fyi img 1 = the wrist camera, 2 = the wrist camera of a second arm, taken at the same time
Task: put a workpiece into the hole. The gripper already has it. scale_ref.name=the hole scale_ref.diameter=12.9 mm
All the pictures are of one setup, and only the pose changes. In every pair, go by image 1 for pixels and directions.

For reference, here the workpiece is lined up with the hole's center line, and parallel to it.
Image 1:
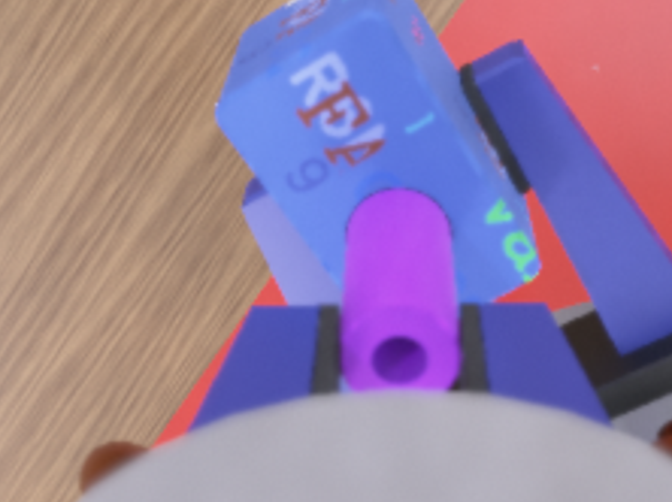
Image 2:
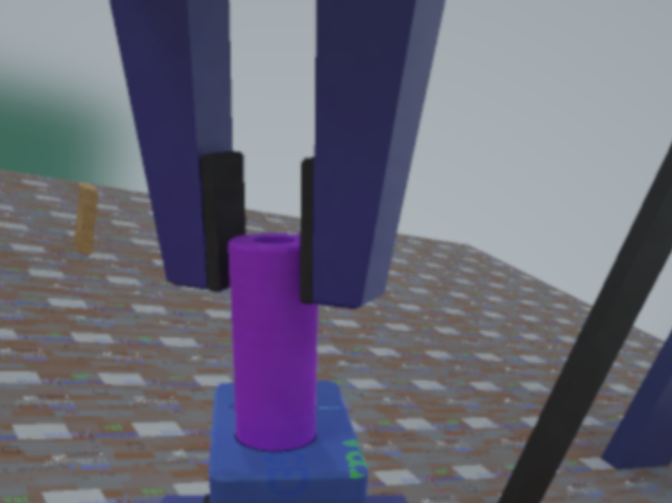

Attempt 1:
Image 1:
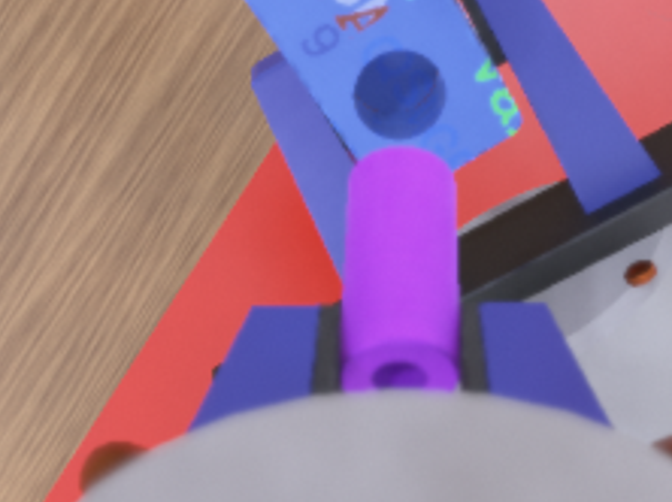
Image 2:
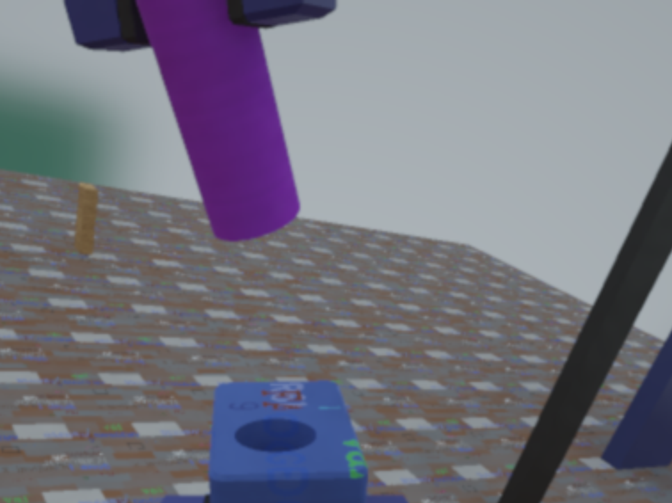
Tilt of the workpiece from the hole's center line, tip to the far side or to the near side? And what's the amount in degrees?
near side, 18°
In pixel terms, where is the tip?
(401, 186)
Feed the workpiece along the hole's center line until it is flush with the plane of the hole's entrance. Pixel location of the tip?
(380, 96)

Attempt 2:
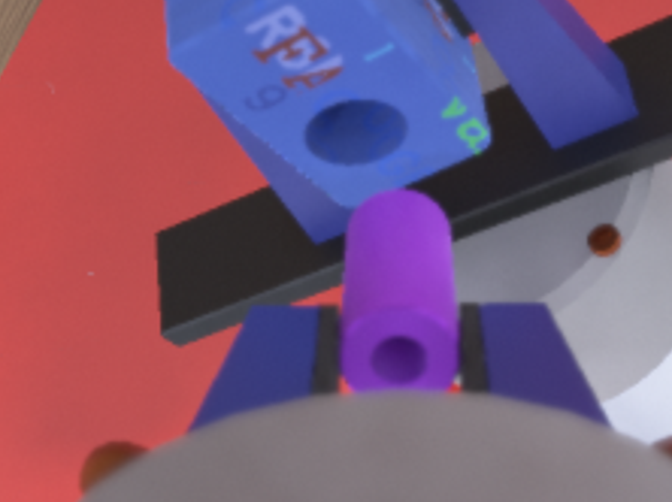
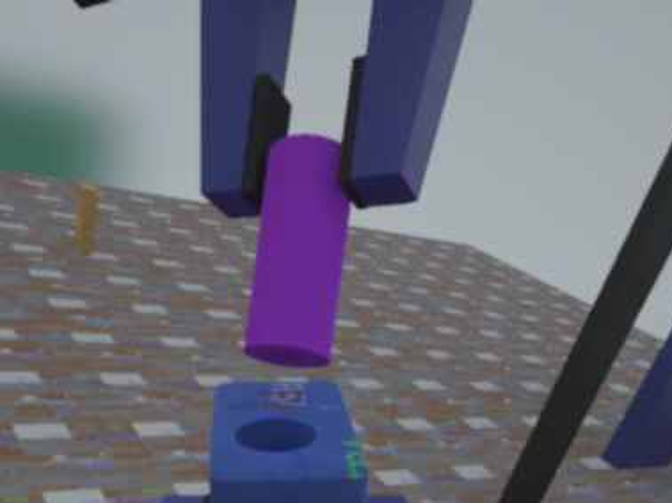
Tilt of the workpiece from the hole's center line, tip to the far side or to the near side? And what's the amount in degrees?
far side, 32°
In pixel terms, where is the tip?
(398, 236)
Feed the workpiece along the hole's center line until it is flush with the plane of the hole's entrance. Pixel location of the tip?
(383, 145)

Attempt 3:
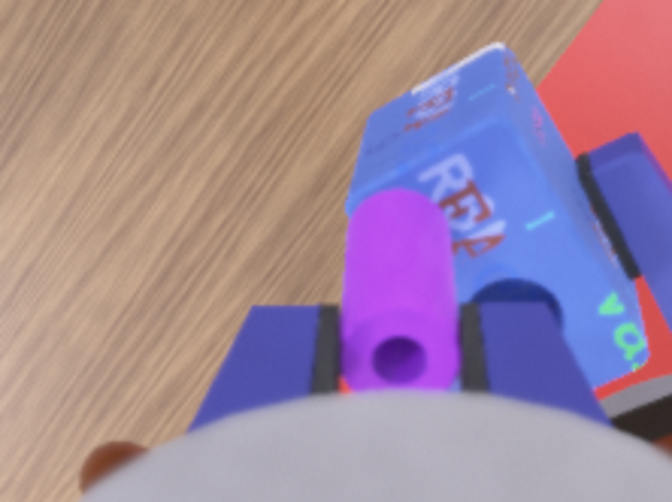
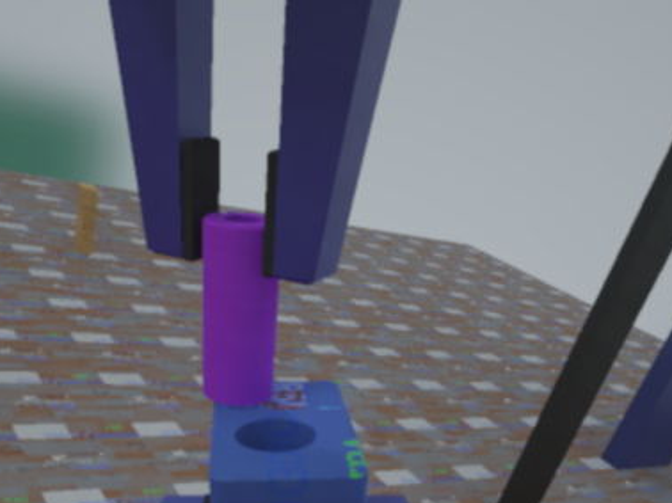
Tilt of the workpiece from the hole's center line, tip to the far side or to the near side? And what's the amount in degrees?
0°
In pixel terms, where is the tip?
(398, 236)
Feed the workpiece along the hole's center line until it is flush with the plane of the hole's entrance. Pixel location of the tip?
(399, 234)

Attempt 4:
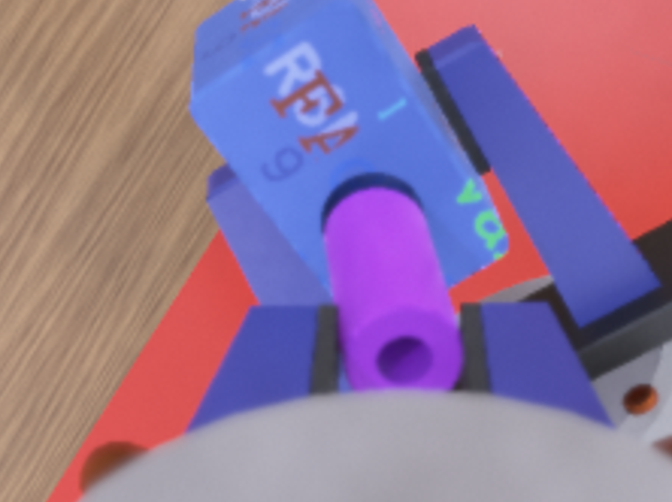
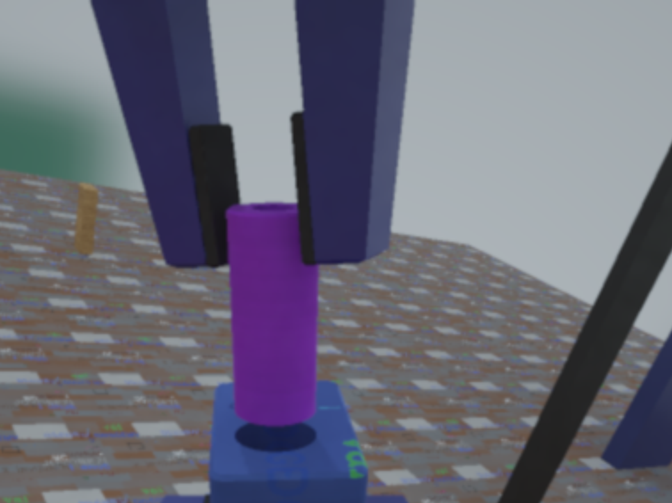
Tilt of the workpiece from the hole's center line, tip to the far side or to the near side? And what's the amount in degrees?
0°
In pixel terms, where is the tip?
(376, 236)
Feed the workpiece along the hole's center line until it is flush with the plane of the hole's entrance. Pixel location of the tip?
(372, 221)

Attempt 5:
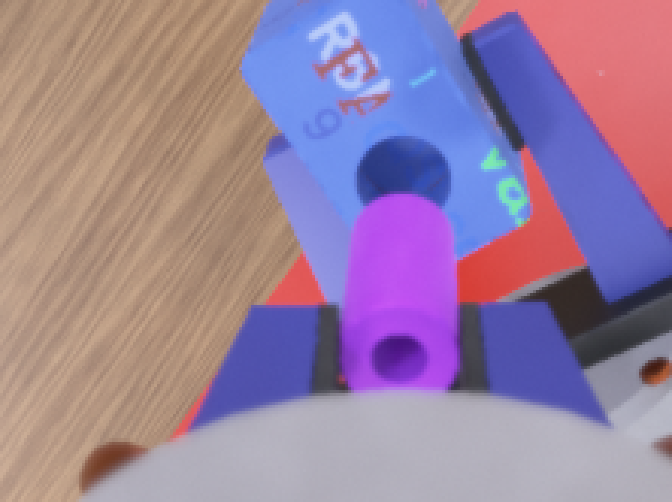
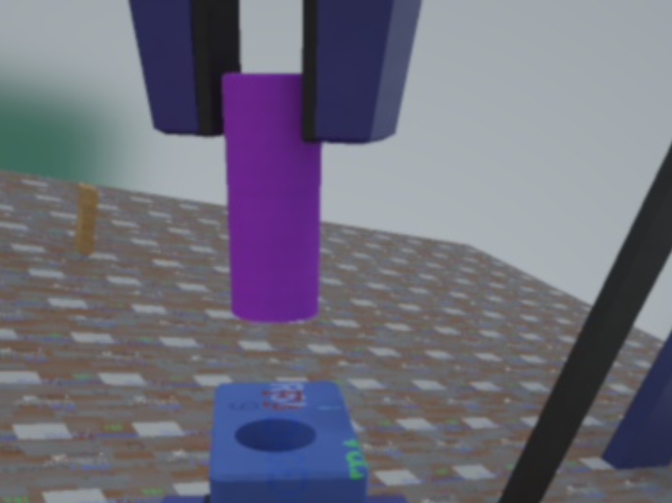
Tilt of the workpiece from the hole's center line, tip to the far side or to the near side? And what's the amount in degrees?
0°
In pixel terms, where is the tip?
(402, 241)
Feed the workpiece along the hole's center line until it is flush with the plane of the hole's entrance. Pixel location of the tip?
(404, 182)
